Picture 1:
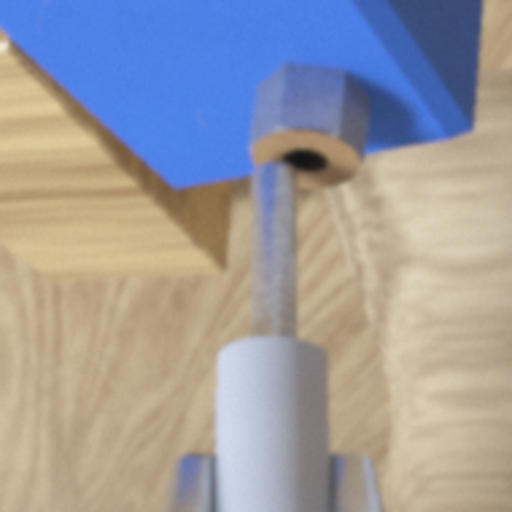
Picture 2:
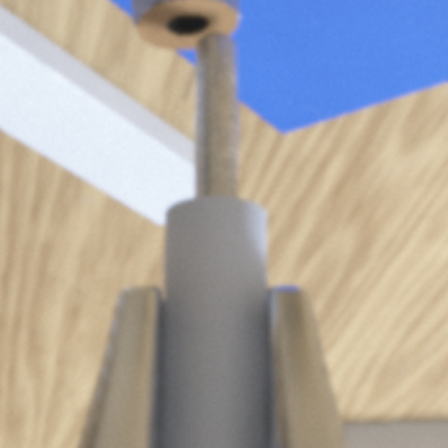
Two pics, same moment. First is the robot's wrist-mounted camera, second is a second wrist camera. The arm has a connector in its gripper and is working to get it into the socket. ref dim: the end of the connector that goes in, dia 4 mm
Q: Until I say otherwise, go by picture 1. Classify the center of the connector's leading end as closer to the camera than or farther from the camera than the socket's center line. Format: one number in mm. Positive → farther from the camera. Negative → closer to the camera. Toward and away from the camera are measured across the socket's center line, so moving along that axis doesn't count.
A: 0

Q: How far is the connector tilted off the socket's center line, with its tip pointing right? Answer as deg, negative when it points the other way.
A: -6

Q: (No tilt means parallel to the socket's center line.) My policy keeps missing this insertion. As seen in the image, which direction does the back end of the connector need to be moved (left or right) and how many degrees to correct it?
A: Left, 6 degrees

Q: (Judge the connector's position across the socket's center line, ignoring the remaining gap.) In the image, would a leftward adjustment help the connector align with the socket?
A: No

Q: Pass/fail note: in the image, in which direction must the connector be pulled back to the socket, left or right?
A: Right
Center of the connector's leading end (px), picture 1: [274, 168]
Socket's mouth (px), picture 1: [305, 160]
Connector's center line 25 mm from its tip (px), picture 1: [273, 437]
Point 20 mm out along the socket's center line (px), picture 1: [281, 368]
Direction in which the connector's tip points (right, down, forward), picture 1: [0.00, -0.95, 0.31]
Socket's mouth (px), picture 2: [187, 24]
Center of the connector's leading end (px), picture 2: [216, 39]
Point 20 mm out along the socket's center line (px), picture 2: [208, 219]
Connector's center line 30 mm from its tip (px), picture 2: [215, 341]
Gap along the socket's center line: 2 mm
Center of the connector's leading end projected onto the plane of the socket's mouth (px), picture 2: [215, 25]
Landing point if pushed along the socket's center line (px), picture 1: [276, 153]

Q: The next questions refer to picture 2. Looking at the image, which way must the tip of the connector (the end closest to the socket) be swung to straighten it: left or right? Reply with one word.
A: left

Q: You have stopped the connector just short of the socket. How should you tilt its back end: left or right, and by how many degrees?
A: Right, 6°
